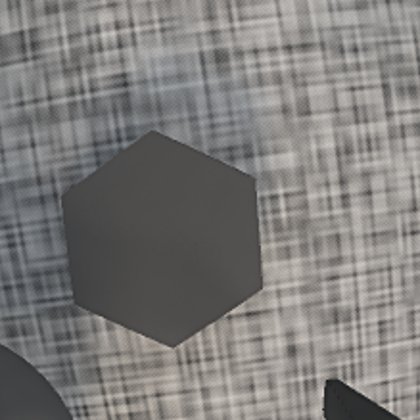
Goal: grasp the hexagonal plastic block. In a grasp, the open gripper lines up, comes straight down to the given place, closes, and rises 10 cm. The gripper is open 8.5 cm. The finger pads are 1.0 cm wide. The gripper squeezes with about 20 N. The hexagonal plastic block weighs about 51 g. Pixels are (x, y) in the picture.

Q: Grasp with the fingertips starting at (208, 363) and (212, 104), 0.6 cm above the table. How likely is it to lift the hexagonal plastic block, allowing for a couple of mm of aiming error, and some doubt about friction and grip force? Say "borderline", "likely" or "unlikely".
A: borderline
